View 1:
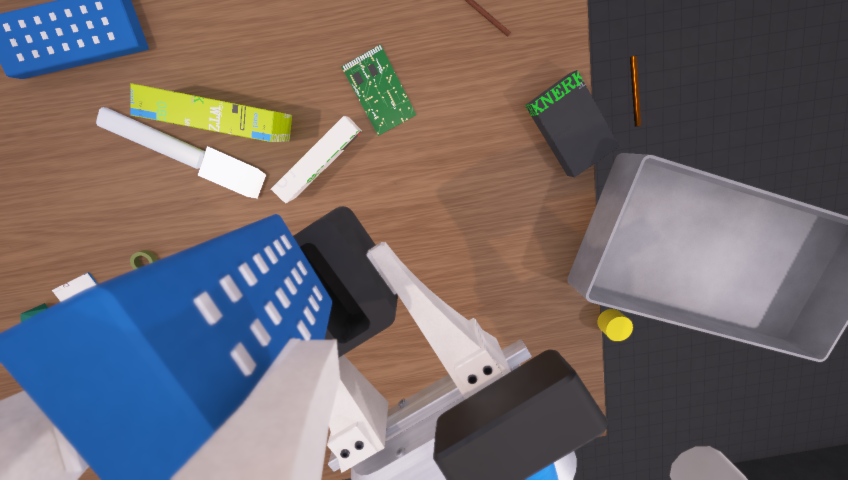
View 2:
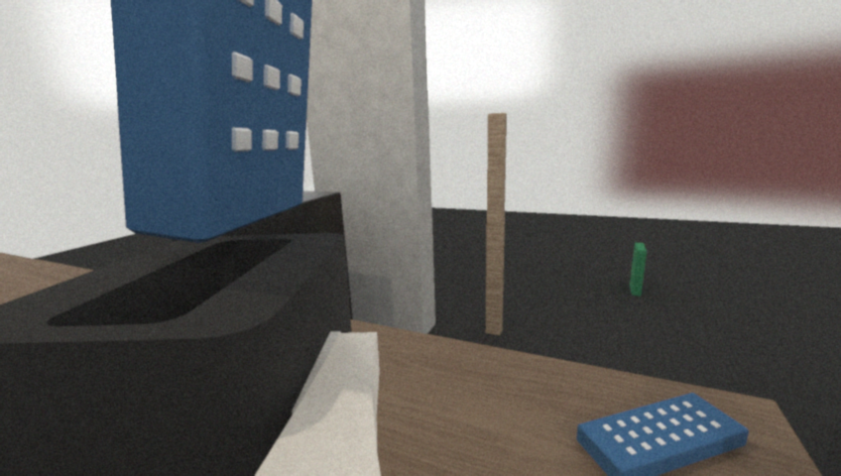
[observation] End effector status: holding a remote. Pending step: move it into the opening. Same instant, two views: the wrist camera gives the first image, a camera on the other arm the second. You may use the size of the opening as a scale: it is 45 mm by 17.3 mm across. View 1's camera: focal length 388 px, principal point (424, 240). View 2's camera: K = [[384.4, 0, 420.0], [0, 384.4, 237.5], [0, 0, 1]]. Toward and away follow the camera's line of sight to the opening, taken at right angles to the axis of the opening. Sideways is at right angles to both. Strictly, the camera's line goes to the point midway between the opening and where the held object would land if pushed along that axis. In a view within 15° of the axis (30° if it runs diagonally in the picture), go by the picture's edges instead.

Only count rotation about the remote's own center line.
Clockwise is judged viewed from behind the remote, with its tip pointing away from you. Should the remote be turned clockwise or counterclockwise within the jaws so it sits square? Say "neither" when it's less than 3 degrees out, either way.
Clockwise
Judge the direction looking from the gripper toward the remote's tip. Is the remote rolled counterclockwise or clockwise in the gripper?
Counterclockwise
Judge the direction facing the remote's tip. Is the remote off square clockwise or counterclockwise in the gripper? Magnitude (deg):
Clockwise, 26 degrees
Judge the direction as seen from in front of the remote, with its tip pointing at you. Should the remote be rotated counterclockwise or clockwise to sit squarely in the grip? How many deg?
Counterclockwise, 26 degrees
